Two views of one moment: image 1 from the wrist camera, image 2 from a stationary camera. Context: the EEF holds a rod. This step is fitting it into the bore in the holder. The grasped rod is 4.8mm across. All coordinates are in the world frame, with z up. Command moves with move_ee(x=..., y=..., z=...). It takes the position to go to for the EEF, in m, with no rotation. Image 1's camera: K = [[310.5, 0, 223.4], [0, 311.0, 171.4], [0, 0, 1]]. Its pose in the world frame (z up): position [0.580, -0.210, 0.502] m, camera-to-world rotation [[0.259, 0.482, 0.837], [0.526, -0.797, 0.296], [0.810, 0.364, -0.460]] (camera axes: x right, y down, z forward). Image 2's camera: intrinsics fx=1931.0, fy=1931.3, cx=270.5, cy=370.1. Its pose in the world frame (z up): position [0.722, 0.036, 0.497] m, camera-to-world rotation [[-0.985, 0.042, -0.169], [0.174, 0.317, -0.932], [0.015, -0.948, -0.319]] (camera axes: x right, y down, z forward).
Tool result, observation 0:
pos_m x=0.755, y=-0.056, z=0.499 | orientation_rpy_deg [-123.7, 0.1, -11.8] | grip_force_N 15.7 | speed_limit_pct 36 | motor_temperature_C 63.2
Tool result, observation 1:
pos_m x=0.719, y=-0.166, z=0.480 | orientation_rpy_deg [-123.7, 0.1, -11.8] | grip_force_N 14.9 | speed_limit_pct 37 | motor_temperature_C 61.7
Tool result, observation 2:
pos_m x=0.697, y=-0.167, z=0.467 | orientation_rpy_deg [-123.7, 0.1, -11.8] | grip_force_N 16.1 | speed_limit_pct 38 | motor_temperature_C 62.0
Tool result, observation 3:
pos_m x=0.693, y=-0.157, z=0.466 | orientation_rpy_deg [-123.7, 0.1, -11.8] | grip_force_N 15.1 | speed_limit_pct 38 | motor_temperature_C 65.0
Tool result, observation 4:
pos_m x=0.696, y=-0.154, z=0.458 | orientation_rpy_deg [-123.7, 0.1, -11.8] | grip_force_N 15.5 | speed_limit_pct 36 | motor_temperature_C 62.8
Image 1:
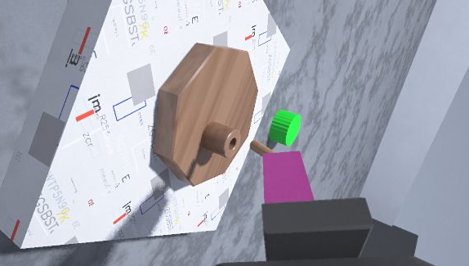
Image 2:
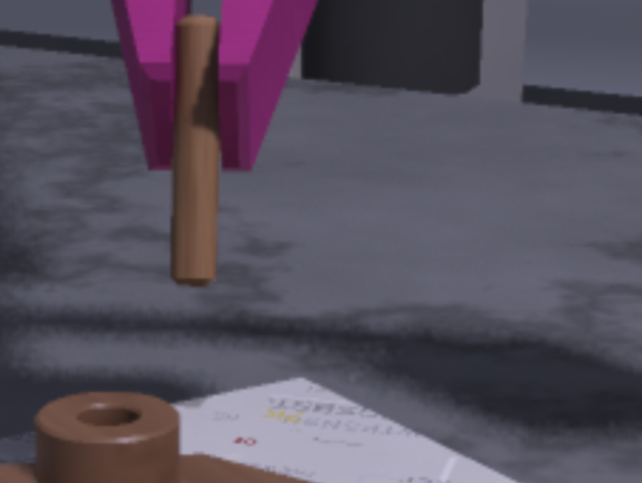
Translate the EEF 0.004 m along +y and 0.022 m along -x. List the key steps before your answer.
Now at x=0.696, y=-0.154, z=0.458
Move by x=-0.022, y=0.004, z=0.000
x: 0.696 - 0.022 = 0.674
y: -0.154 + 0.004 = -0.150
z: 0.458 + 0.000 = 0.458
Final answer: move_ee(x=0.674, y=-0.150, z=0.458)

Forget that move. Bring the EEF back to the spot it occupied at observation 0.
move_ee(x=0.755, y=-0.056, z=0.499)

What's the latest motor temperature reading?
62.8 C

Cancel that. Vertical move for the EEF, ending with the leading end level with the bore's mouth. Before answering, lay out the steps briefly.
Now at x=0.696, y=-0.154, z=0.458
Move by x=0.000, y=0.000, z=-0.013
x: 0.696 + 0.000 = 0.696
y: -0.154 + 0.000 = -0.154
z: 0.458 - 0.013 = 0.445
Final answer: move_ee(x=0.696, y=-0.154, z=0.445)
